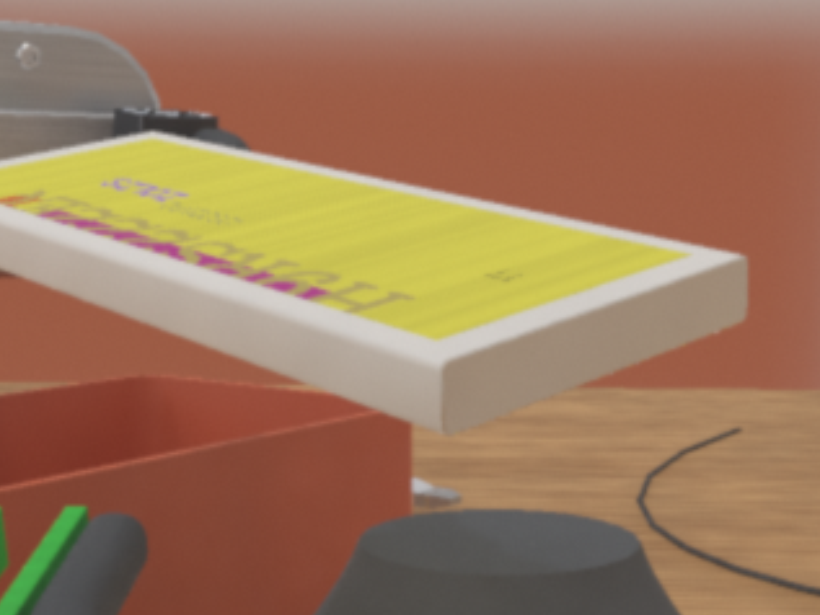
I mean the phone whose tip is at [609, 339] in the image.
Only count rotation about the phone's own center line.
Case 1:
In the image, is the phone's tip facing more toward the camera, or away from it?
toward
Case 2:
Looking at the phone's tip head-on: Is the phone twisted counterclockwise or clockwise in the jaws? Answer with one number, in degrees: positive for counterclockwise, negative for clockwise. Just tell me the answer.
+10
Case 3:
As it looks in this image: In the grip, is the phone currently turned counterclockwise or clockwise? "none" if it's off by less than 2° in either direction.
counterclockwise
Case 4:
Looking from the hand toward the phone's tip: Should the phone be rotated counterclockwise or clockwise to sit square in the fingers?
counterclockwise
